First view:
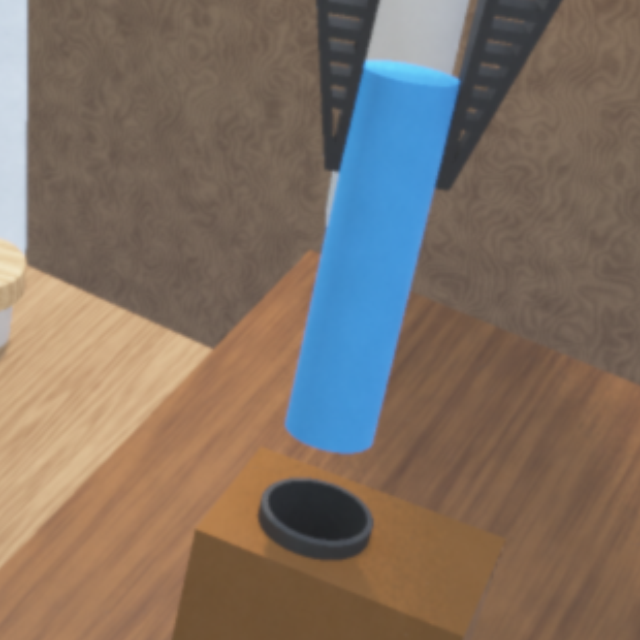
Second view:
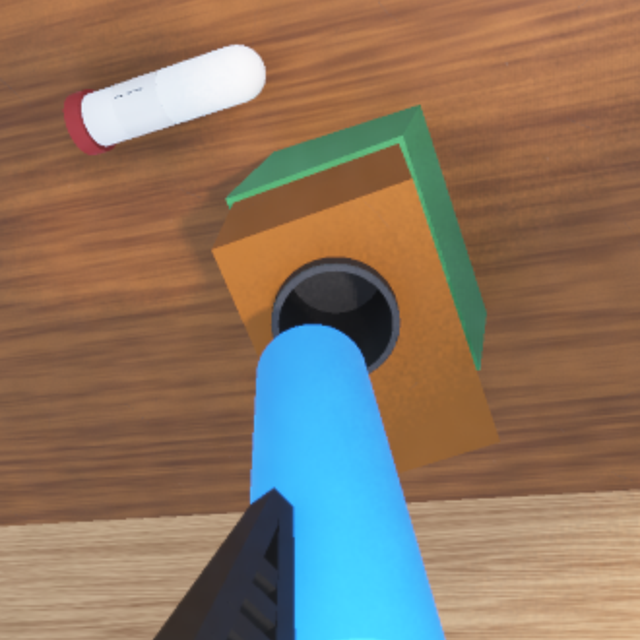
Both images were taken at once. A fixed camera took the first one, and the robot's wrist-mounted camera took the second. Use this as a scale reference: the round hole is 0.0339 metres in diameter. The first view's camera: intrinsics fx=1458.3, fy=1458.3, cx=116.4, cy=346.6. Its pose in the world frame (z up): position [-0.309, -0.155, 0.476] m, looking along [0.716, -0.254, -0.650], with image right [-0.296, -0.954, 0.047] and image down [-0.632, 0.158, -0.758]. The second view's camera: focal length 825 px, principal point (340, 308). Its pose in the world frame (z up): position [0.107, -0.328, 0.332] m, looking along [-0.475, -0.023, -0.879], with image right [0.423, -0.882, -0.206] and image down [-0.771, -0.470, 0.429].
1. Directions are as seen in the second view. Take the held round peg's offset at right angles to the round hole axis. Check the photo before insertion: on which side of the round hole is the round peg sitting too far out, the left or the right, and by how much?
The left, 6.2 mm
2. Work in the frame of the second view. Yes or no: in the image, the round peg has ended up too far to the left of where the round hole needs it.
Yes
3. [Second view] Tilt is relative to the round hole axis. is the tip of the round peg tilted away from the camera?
yes
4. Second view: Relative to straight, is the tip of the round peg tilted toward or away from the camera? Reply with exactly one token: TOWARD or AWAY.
AWAY
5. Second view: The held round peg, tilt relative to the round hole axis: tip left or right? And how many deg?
3.9 deg left
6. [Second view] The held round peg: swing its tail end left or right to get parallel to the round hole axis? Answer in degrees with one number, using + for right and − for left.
-3.9
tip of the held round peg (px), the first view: (328, 431)
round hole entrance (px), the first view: (317, 509)
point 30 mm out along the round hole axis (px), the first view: (337, 434)
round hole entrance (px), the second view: (335, 325)
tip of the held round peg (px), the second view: (311, 376)
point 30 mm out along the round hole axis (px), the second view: (335, 369)
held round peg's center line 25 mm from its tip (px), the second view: (316, 417)
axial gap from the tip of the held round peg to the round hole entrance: 33.5 mm
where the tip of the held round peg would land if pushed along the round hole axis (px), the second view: (314, 326)
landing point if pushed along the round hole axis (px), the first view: (306, 516)
